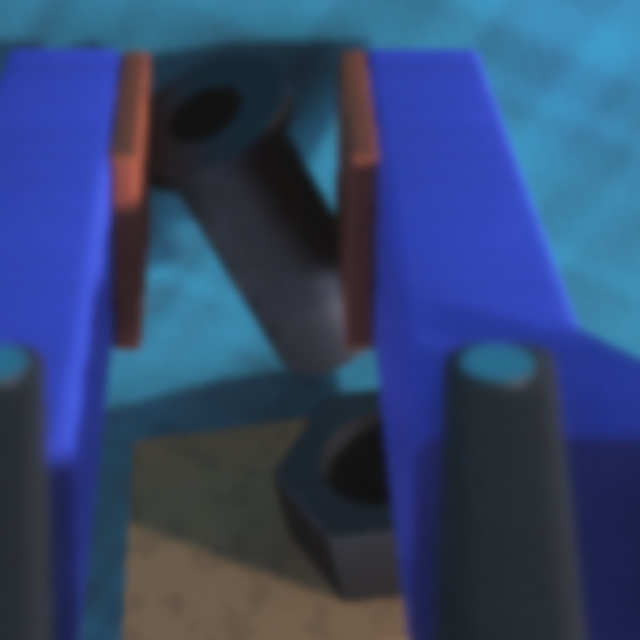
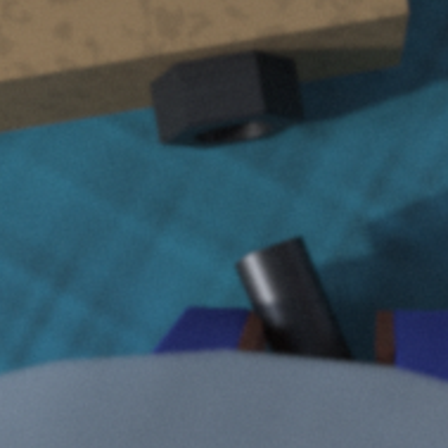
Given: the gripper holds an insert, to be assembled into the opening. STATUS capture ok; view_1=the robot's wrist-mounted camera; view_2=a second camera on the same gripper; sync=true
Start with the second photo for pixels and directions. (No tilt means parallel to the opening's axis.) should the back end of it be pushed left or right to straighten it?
left
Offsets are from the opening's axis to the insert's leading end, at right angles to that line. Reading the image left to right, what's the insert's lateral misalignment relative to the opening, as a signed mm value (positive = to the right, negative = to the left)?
+2.1 mm
